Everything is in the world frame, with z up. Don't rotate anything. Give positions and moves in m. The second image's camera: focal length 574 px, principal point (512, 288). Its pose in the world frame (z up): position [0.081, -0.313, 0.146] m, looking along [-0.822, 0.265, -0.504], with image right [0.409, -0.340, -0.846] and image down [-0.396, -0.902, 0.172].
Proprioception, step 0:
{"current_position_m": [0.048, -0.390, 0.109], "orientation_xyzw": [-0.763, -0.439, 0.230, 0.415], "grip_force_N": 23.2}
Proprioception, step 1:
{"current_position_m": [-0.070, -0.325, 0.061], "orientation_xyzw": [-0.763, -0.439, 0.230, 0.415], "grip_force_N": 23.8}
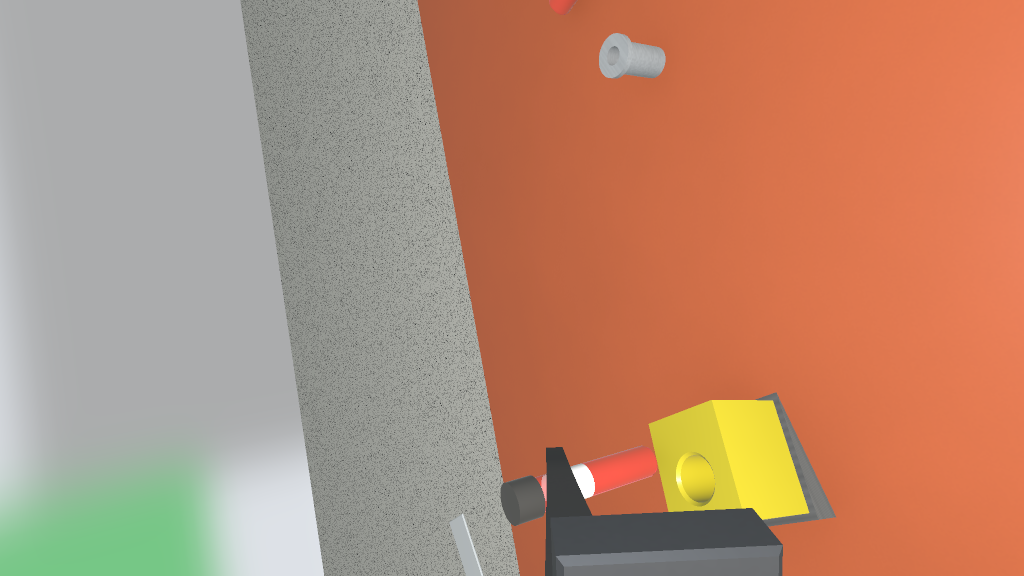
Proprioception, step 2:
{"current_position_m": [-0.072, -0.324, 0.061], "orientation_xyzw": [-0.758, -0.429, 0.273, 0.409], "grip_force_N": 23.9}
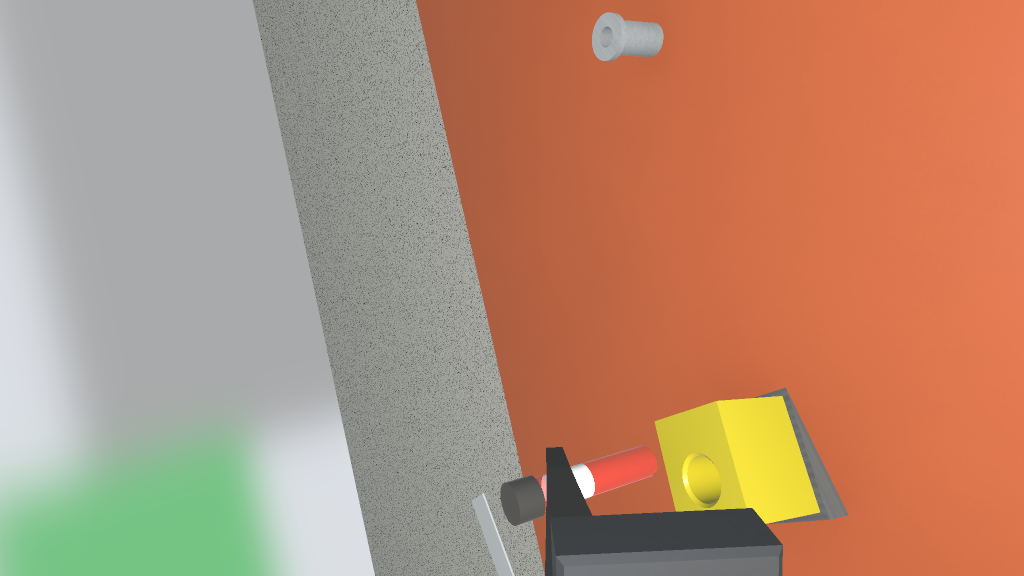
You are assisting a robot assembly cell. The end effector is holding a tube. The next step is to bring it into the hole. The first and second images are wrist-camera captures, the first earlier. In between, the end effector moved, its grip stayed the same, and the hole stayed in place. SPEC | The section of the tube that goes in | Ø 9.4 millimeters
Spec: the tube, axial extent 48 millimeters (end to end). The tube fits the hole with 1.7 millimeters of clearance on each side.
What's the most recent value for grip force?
23.9 N
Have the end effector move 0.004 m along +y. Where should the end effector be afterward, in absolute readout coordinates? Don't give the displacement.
[-0.072, -0.320, 0.061]
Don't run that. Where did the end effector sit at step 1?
[-0.070, -0.325, 0.061]
